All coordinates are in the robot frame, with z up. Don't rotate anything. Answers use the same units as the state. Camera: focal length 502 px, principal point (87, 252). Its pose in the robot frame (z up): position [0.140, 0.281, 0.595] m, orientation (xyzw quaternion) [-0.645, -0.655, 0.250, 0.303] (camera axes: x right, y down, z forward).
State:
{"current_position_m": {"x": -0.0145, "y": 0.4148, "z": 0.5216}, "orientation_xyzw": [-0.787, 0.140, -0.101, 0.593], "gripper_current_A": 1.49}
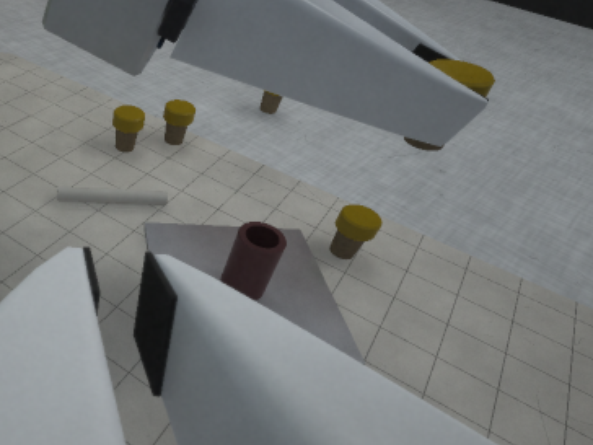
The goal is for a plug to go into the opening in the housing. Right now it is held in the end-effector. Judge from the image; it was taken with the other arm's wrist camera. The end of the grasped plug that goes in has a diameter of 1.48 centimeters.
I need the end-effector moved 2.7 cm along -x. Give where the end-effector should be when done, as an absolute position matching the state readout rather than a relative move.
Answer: {"x": -0.0415, "y": 0.4148, "z": 0.5216}
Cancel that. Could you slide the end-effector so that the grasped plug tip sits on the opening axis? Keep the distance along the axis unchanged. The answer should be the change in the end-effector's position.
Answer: {"x": -0.0122, "y": -0.0369, "z": 0.0000}
